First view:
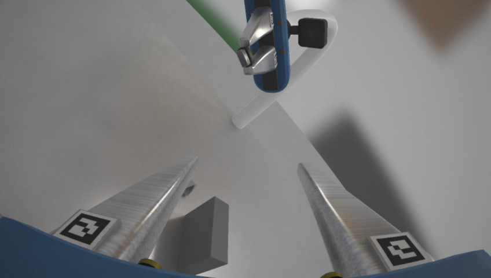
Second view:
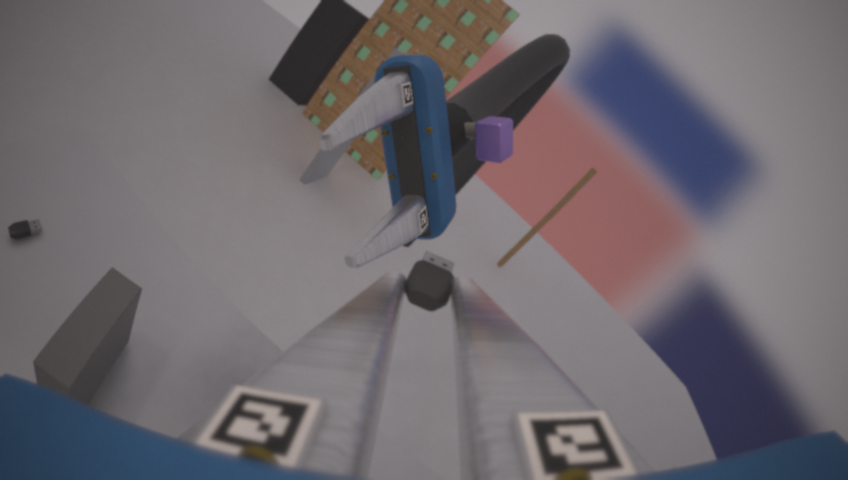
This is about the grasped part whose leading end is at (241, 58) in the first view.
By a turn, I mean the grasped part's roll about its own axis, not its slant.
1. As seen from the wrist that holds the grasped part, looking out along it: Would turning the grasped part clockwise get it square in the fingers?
no
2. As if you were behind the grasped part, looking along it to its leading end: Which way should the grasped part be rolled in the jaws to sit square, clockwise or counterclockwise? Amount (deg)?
counterclockwise, 18 deg
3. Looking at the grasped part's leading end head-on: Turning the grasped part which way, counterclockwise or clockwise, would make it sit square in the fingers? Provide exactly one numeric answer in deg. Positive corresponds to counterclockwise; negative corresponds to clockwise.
-18
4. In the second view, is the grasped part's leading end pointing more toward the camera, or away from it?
away
